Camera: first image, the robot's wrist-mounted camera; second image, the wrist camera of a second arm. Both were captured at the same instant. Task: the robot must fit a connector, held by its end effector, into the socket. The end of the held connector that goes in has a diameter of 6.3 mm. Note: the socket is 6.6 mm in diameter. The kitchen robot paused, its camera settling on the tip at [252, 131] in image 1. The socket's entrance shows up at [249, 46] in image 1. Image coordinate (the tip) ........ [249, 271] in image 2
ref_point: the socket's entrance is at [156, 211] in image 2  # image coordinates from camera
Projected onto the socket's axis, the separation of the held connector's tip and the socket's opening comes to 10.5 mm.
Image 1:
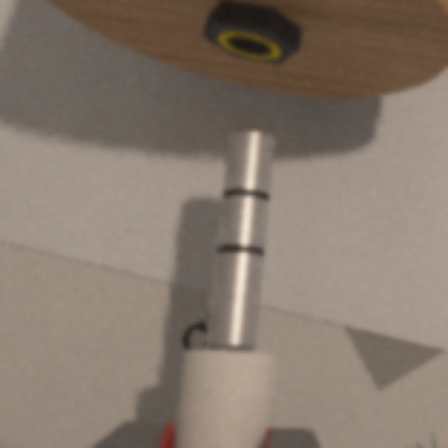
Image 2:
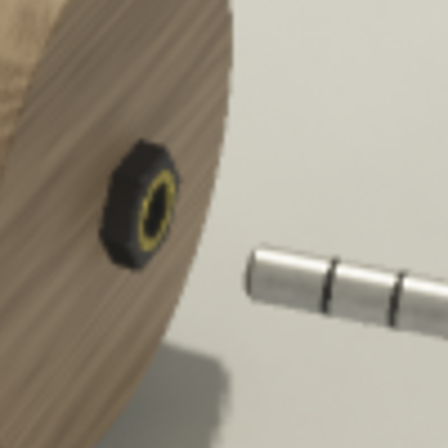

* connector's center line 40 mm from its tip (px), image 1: [222, 436]
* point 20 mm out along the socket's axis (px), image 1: [212, 184]
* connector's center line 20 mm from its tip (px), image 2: [425, 305]
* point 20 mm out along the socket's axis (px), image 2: [324, 261]
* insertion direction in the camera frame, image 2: [-0.91, -0.32, 0.24]
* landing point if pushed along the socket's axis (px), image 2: [163, 245]
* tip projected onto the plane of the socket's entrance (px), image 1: [269, 64]
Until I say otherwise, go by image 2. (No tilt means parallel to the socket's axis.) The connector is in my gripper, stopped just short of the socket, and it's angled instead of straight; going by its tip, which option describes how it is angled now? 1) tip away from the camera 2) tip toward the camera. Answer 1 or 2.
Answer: 2
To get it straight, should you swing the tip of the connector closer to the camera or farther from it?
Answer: farther
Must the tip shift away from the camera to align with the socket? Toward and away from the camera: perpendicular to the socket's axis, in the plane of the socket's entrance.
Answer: no
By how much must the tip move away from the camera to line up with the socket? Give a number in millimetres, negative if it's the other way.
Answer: -5.1
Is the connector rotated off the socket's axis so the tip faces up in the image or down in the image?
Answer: down
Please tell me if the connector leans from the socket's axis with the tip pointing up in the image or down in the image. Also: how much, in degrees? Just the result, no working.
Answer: down, 5.4°
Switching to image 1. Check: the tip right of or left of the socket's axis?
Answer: right
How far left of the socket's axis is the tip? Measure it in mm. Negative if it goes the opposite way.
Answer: -3.4
